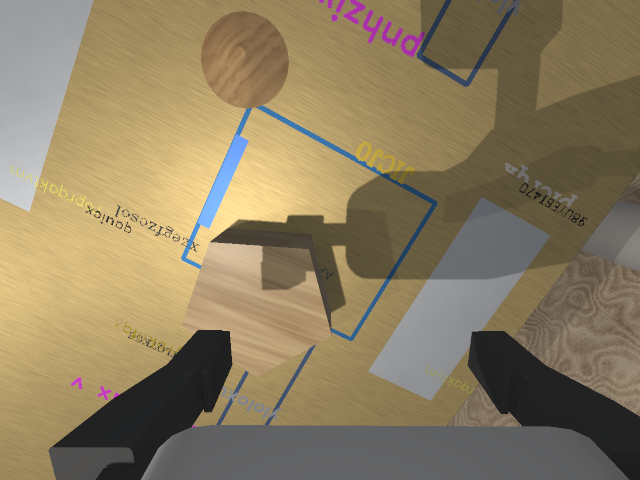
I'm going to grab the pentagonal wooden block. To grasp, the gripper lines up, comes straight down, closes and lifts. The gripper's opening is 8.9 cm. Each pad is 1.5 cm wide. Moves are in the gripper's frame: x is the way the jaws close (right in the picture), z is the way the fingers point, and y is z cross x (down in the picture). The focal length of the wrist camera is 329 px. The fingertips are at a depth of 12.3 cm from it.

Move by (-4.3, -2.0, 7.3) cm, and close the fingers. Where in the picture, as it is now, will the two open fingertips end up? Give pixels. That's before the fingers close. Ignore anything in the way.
(188, 245) and (342, 245)

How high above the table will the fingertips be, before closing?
1.6 cm

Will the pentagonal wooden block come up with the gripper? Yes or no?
Yes

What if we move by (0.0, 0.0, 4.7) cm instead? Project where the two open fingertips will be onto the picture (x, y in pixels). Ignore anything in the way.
(256, 295) and (429, 295)

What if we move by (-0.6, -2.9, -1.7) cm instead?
(189, 294) and (484, 294)

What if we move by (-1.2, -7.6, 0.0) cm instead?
(178, 137) and (458, 136)

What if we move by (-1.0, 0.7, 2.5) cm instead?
(226, 330) and (421, 330)

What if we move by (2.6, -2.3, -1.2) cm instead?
(295, 306) and (573, 306)

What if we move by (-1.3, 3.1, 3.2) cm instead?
(227, 367) and (408, 368)

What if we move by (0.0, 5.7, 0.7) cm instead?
(244, 454) and (448, 455)

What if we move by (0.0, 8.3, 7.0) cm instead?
(269, 399) and (407, 400)
